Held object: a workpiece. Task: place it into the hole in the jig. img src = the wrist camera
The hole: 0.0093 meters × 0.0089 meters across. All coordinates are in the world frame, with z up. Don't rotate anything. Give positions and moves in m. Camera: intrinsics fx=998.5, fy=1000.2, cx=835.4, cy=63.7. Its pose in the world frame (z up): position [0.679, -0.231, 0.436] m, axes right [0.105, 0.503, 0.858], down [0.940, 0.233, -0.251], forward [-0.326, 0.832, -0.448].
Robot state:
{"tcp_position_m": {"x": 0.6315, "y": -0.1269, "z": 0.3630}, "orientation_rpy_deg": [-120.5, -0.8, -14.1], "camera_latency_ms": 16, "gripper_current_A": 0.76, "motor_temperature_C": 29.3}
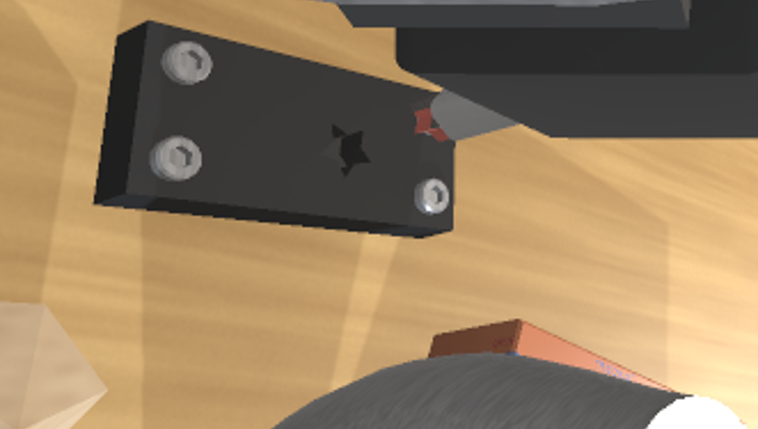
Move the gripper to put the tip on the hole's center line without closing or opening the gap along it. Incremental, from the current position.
{"x": -0.0013, "y": 0.0039, "z": 0.0000}
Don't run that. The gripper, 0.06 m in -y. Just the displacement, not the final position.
{"x": 0.0000, "y": -0.0600, "z": 0.0000}
